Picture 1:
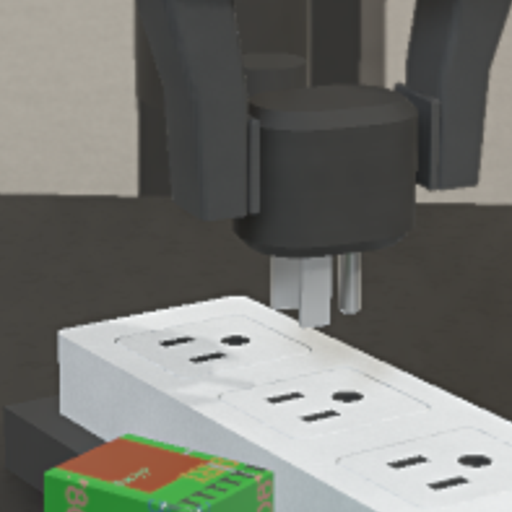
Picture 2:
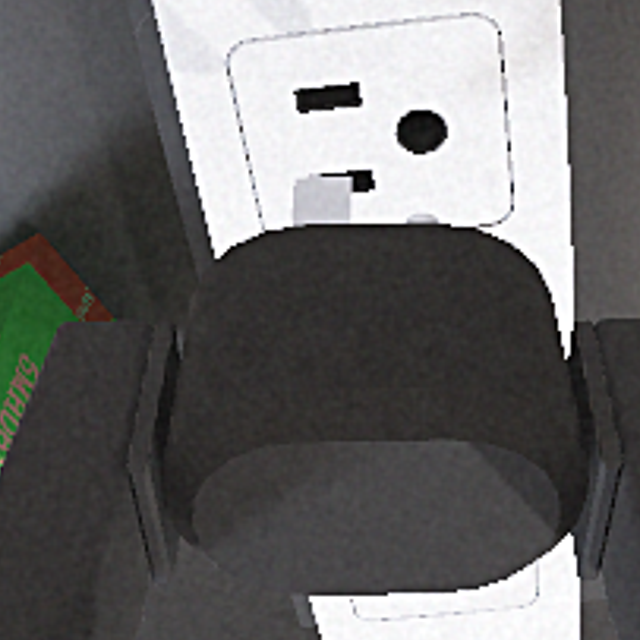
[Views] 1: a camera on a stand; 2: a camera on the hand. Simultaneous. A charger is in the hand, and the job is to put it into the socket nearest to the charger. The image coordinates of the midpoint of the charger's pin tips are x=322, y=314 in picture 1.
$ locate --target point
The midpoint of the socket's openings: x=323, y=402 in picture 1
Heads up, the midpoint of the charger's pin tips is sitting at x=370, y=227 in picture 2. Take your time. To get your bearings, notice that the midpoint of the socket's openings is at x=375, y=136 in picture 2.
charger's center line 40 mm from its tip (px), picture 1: x=325, y=119
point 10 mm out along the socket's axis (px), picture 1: x=323, y=355
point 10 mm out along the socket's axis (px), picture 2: x=375, y=178
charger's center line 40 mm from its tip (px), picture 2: x=375, y=487
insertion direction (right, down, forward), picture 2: [-0.02, -0.61, 0.79]
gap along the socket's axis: 19.0 mm
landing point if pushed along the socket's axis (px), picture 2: x=370, y=143
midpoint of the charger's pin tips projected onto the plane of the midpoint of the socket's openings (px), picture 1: x=322, y=404
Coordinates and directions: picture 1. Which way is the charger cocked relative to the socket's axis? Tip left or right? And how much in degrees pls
left, 1 degree
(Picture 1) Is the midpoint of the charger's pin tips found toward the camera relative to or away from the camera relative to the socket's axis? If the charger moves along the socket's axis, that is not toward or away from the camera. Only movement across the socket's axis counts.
toward
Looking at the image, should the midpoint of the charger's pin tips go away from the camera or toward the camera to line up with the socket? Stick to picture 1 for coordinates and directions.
away
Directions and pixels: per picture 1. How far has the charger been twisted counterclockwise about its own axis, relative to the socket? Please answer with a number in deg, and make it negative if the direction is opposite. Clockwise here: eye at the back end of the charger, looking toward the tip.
-7
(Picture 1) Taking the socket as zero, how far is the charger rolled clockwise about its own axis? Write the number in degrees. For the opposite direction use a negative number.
7
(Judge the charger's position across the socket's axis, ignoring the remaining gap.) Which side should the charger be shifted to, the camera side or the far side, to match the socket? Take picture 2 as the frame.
The camera side, 1.0 mm.
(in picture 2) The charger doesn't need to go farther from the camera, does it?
No, it doesn't.
